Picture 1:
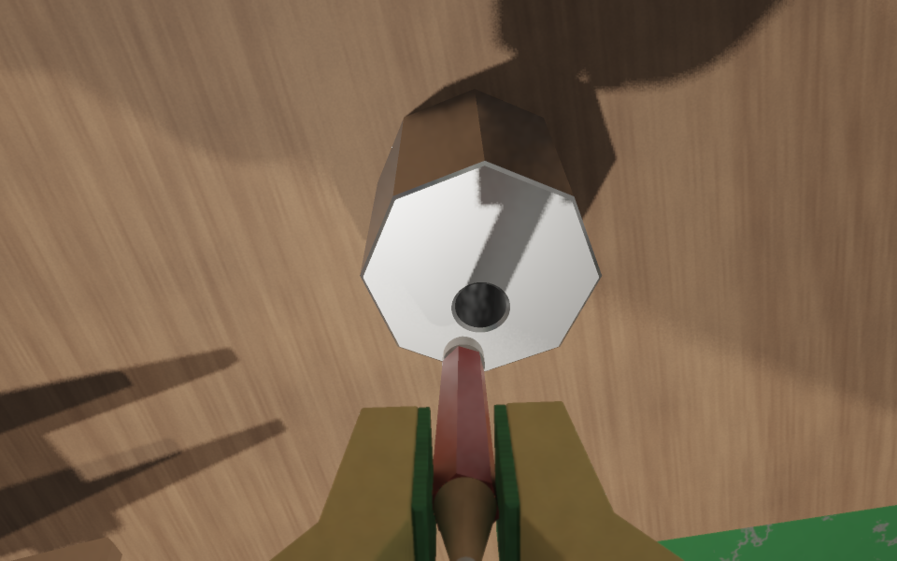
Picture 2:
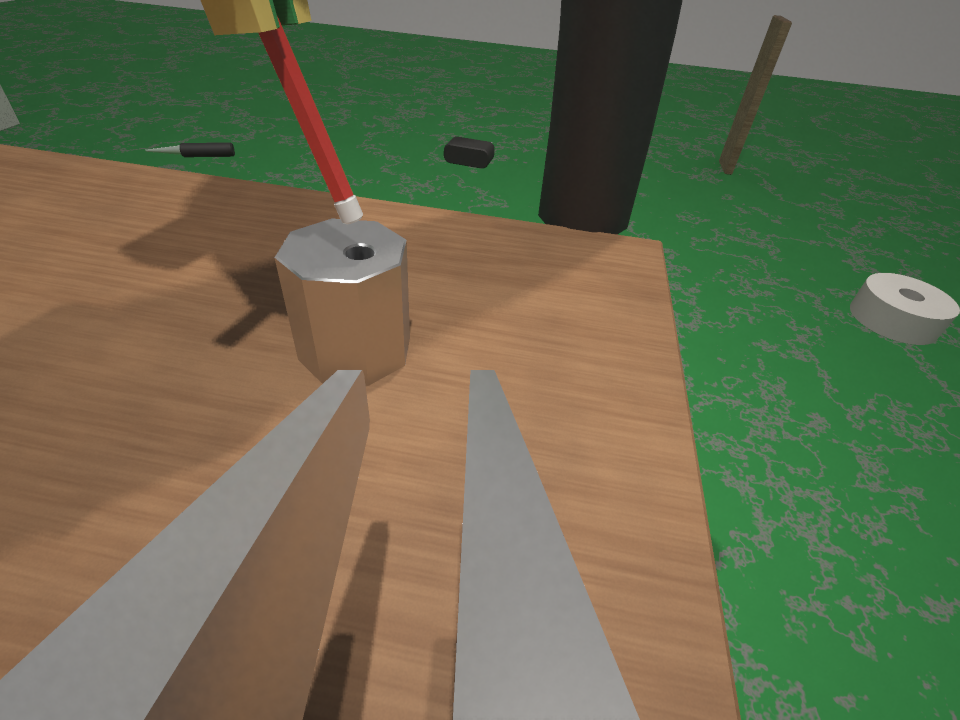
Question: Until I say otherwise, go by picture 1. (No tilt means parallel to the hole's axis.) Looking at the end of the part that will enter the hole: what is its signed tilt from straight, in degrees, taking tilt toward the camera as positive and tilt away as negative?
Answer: -21°
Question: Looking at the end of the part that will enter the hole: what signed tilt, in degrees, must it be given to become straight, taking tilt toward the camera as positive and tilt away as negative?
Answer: 21°
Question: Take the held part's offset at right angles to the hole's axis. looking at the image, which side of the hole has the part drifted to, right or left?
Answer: left
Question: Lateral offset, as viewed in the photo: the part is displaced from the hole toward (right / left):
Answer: Left
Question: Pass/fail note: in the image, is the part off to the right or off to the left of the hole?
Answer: Off to the left
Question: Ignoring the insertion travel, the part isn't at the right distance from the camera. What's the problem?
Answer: It's too far from the camera.
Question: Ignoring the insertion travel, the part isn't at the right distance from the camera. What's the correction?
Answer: Bring it closer to the camera.
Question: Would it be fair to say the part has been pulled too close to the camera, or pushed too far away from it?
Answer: pushed
